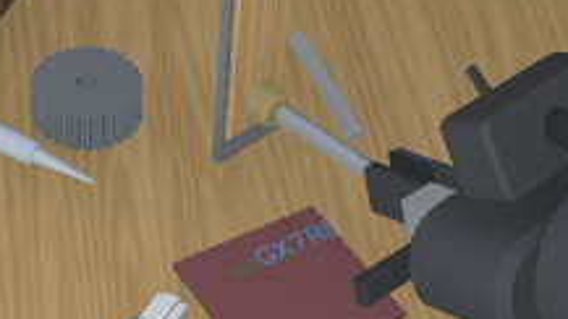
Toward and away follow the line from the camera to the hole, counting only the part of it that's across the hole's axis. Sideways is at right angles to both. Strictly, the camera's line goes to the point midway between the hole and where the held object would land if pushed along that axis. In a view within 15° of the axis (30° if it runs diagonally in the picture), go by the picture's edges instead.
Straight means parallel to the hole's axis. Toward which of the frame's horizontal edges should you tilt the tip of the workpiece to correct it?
Toward the top edge

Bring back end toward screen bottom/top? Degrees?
Toward screen bottom, 3°
